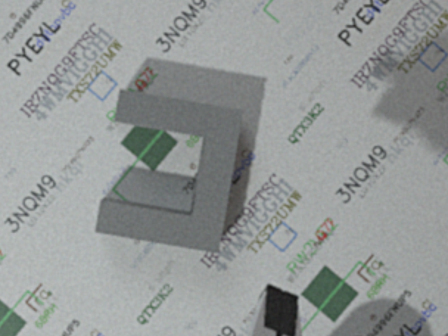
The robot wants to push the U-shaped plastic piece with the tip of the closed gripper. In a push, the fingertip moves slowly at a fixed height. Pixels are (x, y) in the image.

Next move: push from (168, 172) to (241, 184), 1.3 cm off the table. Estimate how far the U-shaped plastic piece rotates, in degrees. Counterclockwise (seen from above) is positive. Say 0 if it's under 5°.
0

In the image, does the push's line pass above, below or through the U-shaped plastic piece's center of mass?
Through it

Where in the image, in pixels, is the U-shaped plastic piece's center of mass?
(179, 172)

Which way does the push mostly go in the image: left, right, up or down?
right
